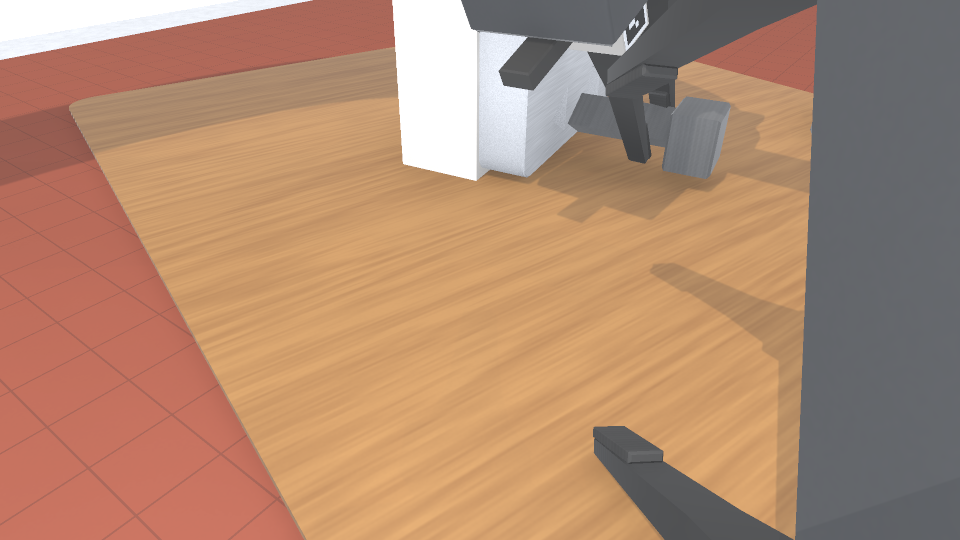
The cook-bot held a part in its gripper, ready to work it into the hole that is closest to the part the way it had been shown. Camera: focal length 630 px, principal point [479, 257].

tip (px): [575, 116]
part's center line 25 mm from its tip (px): [633, 126]
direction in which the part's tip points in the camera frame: [-0.89, -0.25, 0.39]

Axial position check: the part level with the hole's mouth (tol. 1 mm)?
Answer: no
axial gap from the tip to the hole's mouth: 6.5 mm
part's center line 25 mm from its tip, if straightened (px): [633, 126]
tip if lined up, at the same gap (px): [576, 115]
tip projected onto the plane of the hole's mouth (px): [561, 113]
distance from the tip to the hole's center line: 0.4 mm
